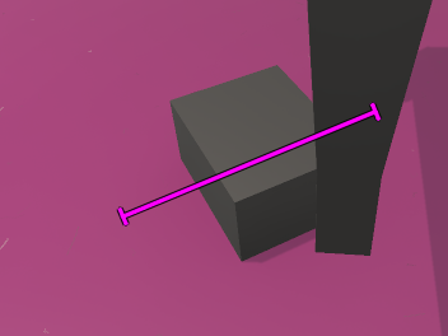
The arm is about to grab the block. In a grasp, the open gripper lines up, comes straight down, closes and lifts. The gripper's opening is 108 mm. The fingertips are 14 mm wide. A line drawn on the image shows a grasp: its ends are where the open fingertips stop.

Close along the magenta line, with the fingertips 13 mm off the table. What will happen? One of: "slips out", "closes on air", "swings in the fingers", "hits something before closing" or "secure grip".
secure grip
